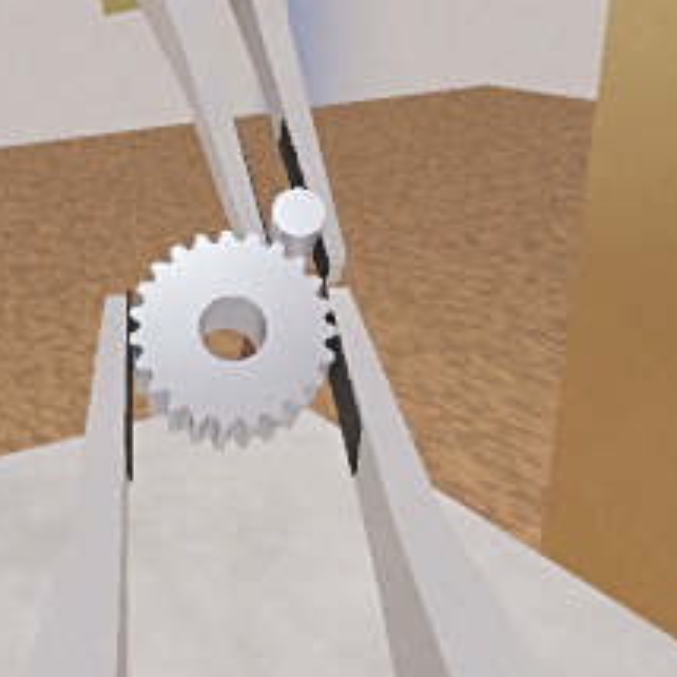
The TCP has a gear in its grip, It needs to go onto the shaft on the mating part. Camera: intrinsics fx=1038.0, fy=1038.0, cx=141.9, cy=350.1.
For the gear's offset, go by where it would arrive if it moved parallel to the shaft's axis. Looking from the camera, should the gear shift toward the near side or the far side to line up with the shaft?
Far side
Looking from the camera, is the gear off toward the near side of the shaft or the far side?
Near side
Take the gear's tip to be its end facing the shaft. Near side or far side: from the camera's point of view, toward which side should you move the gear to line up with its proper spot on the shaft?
Far side
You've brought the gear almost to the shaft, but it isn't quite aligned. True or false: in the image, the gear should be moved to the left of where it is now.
False
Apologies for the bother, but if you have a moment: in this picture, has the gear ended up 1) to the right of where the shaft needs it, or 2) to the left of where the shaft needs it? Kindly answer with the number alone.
2
